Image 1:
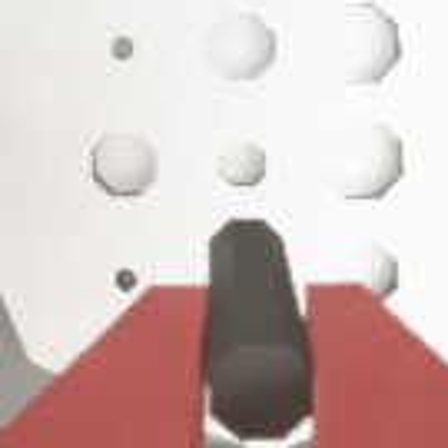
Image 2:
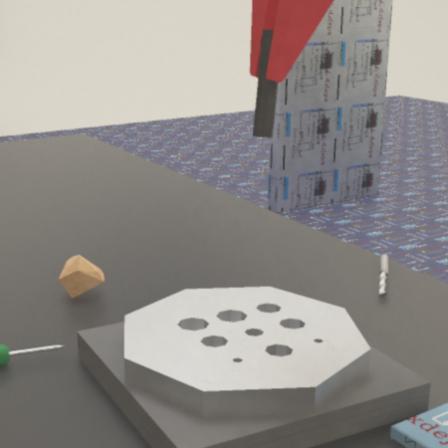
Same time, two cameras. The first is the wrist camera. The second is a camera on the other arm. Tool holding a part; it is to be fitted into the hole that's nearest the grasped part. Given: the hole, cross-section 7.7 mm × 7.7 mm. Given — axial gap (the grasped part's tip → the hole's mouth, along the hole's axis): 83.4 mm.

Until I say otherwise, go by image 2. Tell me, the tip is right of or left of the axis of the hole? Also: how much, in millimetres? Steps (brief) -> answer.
Tip at [262, 136], hole at [254, 332]
Gap along the axis ≈ 83.4 mm
Pushed straight in, it lands at [257, 330]
Its miss has a component of 3.5 px right
Scale that way ≈ 2.36 px/mm
Offset = 3.5 / 2.36 = 1.5 mm
Final answer: 1.5 mm right

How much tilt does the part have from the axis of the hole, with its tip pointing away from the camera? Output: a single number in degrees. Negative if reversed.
-5

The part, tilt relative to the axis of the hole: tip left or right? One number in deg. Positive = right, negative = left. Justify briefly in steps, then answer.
Tip at [262, 136]
30 mm back along its center line: [270, 57]
If it were straight, that would be at [264, 58]
The difference has a component of 5.8 px right
At about 2.64 px/mm, that's 5.8 / 2.64 = 2.2 mm
Its tail end leans asin(2.2 / 30) = 4° that way, so its tip points left
Final answer: -4

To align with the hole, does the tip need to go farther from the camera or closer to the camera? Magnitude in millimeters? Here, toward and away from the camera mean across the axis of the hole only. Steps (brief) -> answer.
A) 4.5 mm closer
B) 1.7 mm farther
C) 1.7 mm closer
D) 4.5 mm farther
Tip at [262, 136], hole at [254, 332]
Gap along the axis ≈ 83.4 mm
Pushed straight in, it lands at [257, 330]
Its miss has a component of 1.7 px farther from the camera
Scale that way ≈ 1.0 px/mm
Offset = 1.7 / 1.0 = 1.7 mm
Final answer: C
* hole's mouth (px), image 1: [243, 164]
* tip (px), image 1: [246, 252]
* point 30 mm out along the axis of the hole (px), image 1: [242, 181]
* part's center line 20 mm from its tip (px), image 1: [252, 310]
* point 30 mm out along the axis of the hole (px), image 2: [255, 265]
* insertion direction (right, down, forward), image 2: [0.01, 0.95, 0.33]
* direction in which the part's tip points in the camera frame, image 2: [-0.07, 0.96, 0.26]
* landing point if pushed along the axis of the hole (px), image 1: [247, 177]
